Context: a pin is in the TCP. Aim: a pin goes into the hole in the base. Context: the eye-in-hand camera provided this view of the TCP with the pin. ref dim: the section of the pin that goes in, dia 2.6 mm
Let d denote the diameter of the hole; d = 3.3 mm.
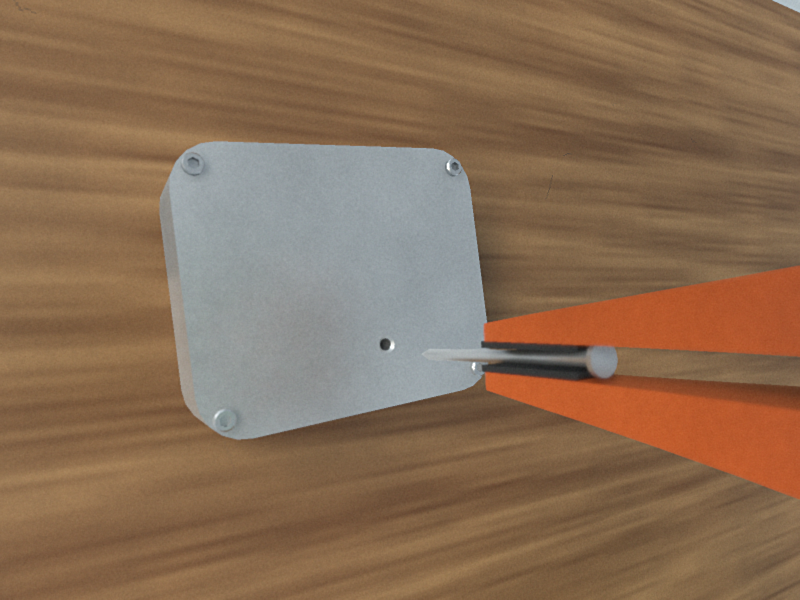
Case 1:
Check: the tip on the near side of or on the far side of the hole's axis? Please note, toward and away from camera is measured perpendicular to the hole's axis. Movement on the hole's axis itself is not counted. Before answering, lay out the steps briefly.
Tip at [422, 354], hole at [386, 344]
Gap along the axis ≈ 10.6 mm
Pushed straight in, it lands at [401, 353]
Its miss has a component of 15.3 px to the far side
Scale that way ≈ 3.34 px/mm
Offset = 15.3 / 3.34 = 4.6 mm
Answer: far side
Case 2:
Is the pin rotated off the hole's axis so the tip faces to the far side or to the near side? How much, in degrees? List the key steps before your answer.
If it were straight, the pin would be seen about 31° from end-on
It's seen about 30° from end-on
Its tail end leans 31 - 30 = 1° to the near side, so its tip points to the far side
Answer: far side, 1°
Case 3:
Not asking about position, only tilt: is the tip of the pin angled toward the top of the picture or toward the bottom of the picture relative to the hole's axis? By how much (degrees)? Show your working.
Tip at [422, 354]
50 mm back along its center line: [569, 358]
If it were straight, that would be at [575, 361]
The difference has a component of 2.5 px toward the top of the picture
At about 5.97 px/mm, that's 2.5 / 5.97 = 0.4 mm
Its tail end leans asin(0.4 / 50) = 0° that way
Answer: 0°
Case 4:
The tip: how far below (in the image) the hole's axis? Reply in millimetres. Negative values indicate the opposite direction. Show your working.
Tip at [422, 354], hole at [386, 344]
Gap along the axis ≈ 10.6 mm
Pushed straight in, it lands at [401, 353]
Its miss has a component of 8.4 px toward the bottom of the picture
Scale that way ≈ 3.81 px/mm
Offset = 8.4 / 3.81 = 2.2 mm
Answer: 2.2
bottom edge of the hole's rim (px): [386, 350]
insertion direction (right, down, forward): [-0.48, 0.06, 0.87]
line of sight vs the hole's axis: 28°
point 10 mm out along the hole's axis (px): [405, 344]
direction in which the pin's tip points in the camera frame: [-0.46, 0.07, 0.88]
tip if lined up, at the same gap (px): [406, 344]
